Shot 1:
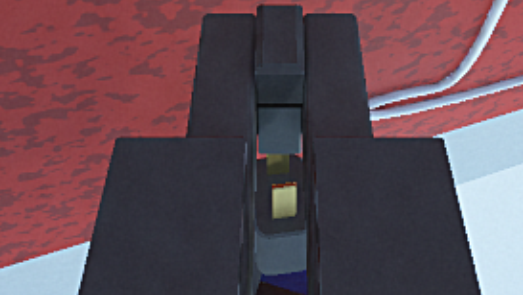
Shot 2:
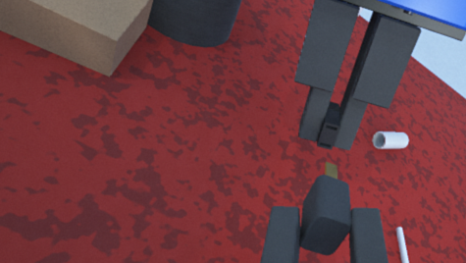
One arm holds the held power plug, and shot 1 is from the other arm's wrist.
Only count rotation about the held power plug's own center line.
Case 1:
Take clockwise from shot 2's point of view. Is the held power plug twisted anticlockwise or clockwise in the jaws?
Clockwise
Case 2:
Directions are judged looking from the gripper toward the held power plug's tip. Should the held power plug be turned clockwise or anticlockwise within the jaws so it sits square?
Anticlockwise
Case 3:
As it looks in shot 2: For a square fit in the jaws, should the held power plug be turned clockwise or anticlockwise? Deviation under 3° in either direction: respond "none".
Anticlockwise
